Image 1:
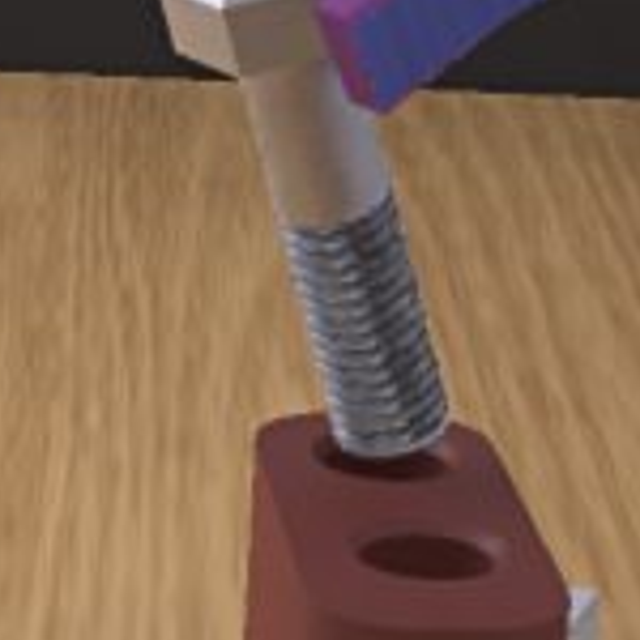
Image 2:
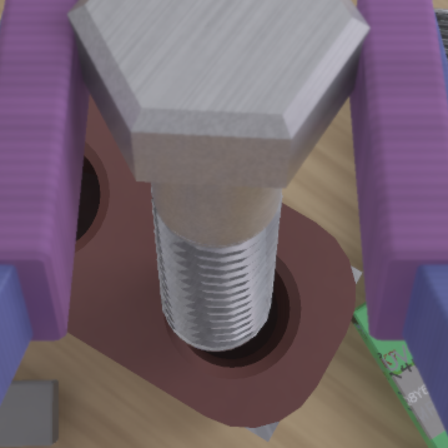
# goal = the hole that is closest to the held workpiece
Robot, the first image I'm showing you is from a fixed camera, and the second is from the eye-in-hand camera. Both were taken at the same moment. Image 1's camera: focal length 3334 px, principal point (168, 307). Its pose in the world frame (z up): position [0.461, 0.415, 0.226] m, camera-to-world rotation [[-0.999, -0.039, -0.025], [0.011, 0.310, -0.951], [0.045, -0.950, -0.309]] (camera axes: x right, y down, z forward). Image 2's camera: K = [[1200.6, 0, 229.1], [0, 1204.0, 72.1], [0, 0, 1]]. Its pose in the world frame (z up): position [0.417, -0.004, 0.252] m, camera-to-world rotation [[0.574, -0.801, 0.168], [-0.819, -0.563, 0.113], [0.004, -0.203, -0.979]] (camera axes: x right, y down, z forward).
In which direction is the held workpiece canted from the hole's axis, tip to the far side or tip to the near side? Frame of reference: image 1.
far side
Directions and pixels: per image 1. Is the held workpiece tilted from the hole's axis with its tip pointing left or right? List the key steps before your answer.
Tip at (394, 427)
50 mm back along its center line: (308, 100)
If it were straight, that would be at (420, 62)
The difference has a component of 107.3 px left
At about 7.87 px/mm, that's 107.3 / 7.87 = 13.6 mm
Its top leans asin(13.6 / 50) = 16° that way, so its tip points right
So: right
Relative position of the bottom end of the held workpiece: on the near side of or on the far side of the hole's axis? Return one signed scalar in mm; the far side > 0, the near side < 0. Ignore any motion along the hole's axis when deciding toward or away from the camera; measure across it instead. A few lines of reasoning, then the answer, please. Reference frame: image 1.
Tip at (394, 427), hole at (386, 454)
Gap along the axis ≈ 4.7 mm
Pushed straight in, it lands at (392, 460)
Its miss has a component of 6.3 px to the near side
Scale that way ≈ 2.6 px/mm
Offset = 6.3 / 2.6 = 2.4 mm
So: -2.4
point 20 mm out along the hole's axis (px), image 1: (396, 312)
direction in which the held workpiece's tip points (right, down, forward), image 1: [0.25, 0.84, 0.48]
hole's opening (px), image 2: (232, 308)
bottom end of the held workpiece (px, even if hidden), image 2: (216, 301)
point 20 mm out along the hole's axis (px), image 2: (233, 306)
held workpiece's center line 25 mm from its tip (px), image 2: (216, 227)
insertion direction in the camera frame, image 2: [0.00, 0.20, 0.98]
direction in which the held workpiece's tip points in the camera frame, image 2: [-0.01, 0.53, 0.84]
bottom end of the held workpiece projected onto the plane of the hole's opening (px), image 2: (216, 301)
